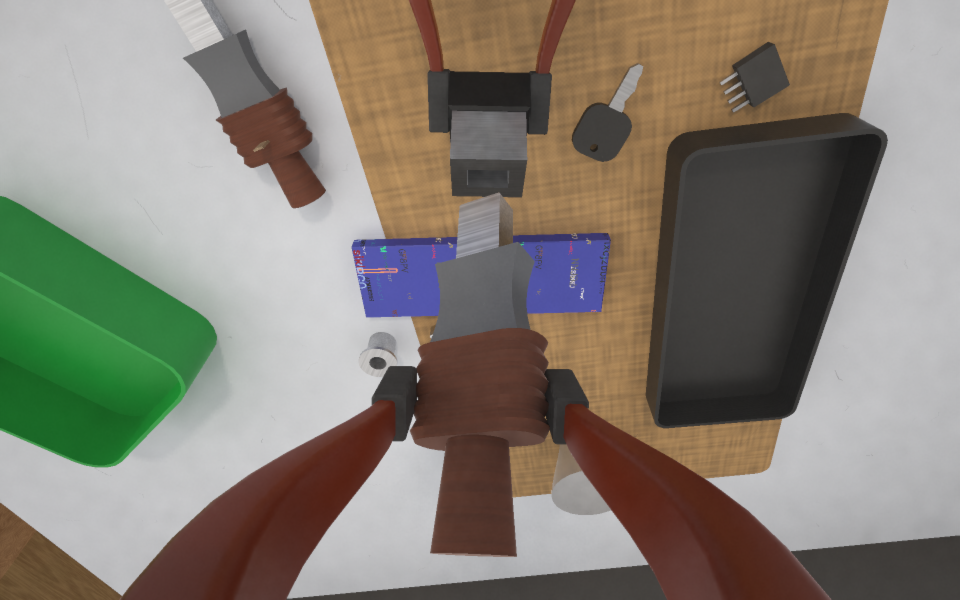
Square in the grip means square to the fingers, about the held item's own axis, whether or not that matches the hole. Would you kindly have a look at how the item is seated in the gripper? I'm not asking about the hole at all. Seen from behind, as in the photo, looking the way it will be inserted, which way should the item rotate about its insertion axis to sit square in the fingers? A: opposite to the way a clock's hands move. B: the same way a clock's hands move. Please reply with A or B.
B
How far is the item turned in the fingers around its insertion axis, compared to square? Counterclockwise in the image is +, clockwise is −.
29.5°
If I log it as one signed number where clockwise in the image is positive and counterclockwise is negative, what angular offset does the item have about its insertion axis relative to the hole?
-29.5°
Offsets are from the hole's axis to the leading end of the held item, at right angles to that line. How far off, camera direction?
17 mm too close to the camera.
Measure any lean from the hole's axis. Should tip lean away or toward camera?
toward
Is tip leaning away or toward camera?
away
